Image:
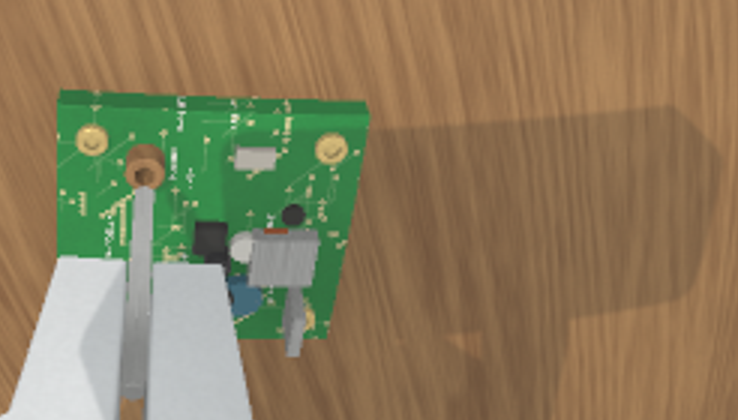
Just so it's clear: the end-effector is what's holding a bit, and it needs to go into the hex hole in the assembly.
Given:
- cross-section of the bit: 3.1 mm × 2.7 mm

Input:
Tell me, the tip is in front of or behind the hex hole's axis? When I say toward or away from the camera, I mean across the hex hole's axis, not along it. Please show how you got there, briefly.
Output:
Tip at (144, 193), hex hole at (144, 176)
Gap along the axis ≈ 7.8 mm
Pushed straight in, it lands at (145, 163)
Its miss has a component of 13.4 px toward the viewer
Scale that way ≈ 5.59 px/mm
Offset = 13.4 / 5.59 = 2.4 mm
=> in front
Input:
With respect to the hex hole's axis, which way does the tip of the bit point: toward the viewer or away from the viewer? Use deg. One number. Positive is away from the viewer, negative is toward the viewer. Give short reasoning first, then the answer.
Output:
If it were straight, the bit would be seen about 35° from end-on
It's seen about 36° from end-on
Its rear end leans 36 - 35 = 1° away from the viewer, so its tip points toward the viewer
=> -1
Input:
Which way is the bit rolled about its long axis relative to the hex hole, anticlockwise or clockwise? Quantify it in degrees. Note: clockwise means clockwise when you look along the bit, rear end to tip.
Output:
Unclear from this view: somewhere between 28 deg clockwise and 13 deg anticlockwise. I'd look again from closer, or from another side.
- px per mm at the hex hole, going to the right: 6.8
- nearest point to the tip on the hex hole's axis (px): (143, 207)
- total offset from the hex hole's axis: 2.4 mm
